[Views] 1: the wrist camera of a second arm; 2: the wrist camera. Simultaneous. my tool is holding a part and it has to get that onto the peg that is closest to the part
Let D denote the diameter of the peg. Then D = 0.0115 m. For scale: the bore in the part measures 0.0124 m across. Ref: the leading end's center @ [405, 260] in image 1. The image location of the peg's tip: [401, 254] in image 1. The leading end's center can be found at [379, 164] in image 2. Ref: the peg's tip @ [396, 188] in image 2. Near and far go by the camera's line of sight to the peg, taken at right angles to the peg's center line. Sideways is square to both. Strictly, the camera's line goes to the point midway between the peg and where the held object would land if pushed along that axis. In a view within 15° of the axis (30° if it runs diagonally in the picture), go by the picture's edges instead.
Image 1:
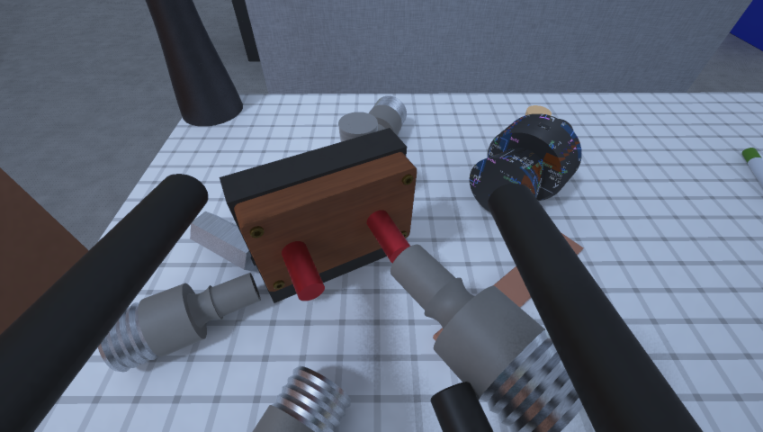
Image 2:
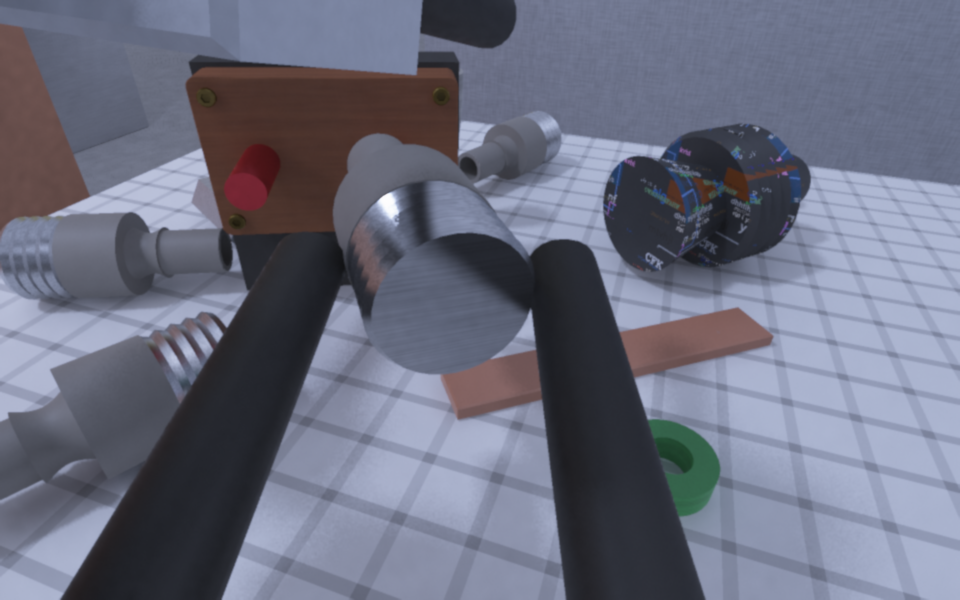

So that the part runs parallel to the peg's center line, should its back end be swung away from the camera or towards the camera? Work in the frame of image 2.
away

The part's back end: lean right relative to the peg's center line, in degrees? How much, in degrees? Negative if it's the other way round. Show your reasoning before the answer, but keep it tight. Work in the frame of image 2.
Leading end at [379, 164]
50 mm back along its center line: [425, 251]
If it were straight, that would be at [375, 259]
The difference has a component of 49.8 px right
At about 5.18 px/mm, that's 49.8 / 5.18 = 9.6 mm
Its back end leans asin(9.6 / 50) = 11° that way, so its leading end points left
So: 11

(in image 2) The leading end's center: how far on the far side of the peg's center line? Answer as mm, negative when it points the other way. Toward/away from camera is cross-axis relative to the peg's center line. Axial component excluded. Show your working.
Image 2: leading end at [379, 164], peg at [396, 188]
Image 1: leading end at [405, 260], peg at [401, 254]
Let g be the gap along the axis, d the offset away from image 2's camera, and s the offset to the right in image 2
s ≈ -4.8 mm
In image 2 it looks -6.1 mm out along the axis: 0.39 g + 0.92 d + 0.03 s = -6.1
In image 1 it looks 2.9 mm out along the axis: 0.87 g + 0.44 d + 0.21 s = 2.9
Solving: g = 9.9 mm, d = -10.7 mm
So: -10.7
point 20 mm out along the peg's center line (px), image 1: [424, 290]
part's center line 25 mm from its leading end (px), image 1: [450, 304]
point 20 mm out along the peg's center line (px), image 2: [397, 218]
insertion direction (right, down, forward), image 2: [-0.14, -0.56, 0.81]
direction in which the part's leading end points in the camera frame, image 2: [-0.33, -0.53, 0.78]
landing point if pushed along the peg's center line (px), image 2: [379, 152]
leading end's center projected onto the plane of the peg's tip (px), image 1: [394, 243]

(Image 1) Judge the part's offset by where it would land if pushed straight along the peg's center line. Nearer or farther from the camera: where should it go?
farther

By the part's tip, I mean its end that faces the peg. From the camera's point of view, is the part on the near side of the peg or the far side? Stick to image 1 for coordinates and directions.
The near side.
